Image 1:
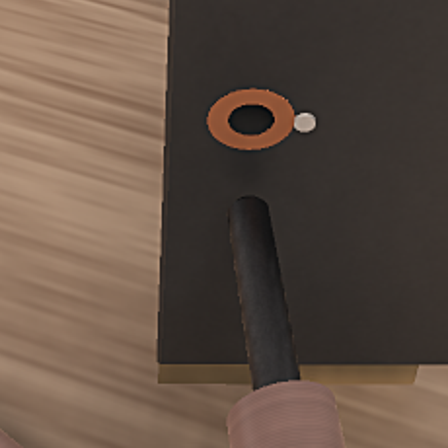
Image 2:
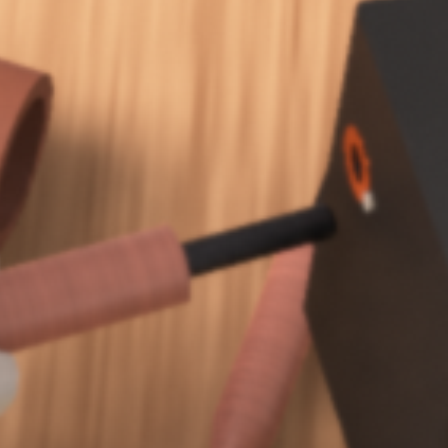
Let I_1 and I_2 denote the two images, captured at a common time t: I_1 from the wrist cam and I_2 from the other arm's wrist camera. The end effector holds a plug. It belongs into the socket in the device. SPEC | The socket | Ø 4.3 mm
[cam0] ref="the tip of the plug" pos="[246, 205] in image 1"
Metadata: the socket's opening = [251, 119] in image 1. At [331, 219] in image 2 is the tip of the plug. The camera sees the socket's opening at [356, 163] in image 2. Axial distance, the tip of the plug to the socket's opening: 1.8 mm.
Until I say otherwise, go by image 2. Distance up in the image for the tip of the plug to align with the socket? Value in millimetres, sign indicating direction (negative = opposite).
5.4

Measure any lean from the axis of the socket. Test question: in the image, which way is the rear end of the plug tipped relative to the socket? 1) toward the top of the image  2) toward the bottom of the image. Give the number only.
2

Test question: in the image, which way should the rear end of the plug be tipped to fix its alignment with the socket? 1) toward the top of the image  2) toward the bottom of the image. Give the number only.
1

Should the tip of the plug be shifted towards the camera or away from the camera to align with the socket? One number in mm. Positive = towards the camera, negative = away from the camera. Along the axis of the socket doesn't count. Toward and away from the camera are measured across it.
8.1

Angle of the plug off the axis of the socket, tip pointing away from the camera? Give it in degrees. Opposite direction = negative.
4

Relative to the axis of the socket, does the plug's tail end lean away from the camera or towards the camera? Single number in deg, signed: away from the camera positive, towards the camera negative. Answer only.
-4
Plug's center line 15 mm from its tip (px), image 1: [274, 371]
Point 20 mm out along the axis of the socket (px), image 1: [260, 345]
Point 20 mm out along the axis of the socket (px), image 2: [173, 193]
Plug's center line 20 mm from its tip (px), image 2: [159, 268]
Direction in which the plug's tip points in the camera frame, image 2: [0.95, -0.24, 0.20]
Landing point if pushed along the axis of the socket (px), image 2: [347, 216]
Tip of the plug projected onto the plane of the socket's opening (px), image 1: [246, 188]

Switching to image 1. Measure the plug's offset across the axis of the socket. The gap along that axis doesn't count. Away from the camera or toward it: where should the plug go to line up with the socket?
Toward it

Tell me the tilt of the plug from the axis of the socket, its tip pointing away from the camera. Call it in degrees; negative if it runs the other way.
-1
